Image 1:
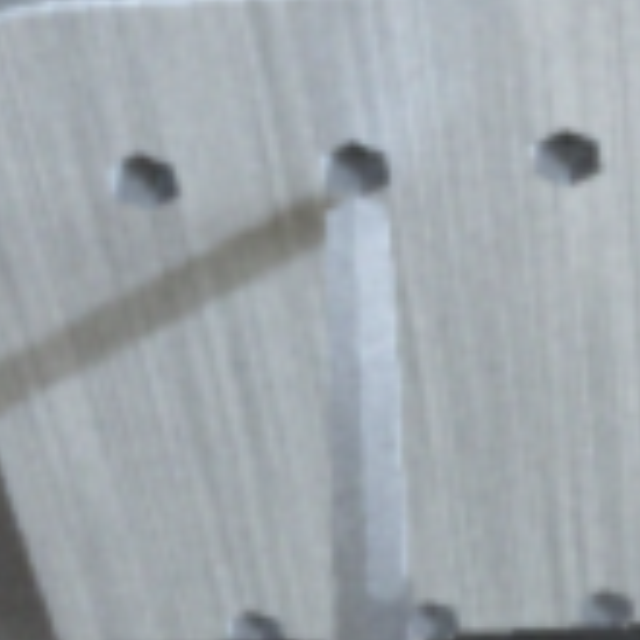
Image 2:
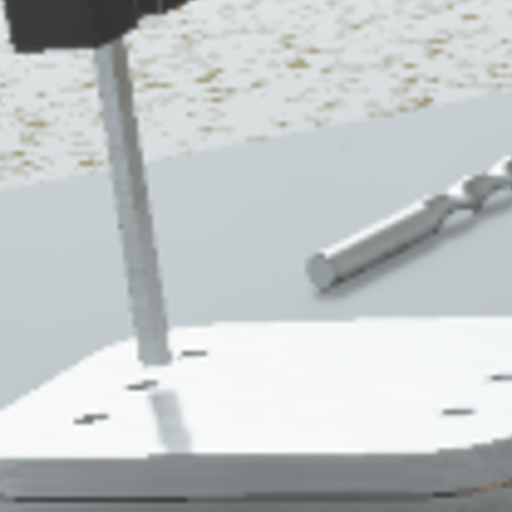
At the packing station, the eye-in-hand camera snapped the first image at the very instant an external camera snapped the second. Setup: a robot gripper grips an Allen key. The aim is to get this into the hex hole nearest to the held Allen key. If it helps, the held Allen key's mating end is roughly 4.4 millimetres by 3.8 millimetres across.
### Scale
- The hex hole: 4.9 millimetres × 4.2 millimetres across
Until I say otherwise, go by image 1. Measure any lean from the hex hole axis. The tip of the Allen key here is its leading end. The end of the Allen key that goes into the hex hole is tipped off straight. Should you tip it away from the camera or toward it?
toward
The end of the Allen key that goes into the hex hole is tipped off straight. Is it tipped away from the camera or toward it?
away
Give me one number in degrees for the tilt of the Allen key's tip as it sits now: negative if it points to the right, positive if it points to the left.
+4°
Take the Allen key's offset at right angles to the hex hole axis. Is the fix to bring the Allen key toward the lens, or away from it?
Toward the lens, 2.2 mm.
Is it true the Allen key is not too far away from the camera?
No
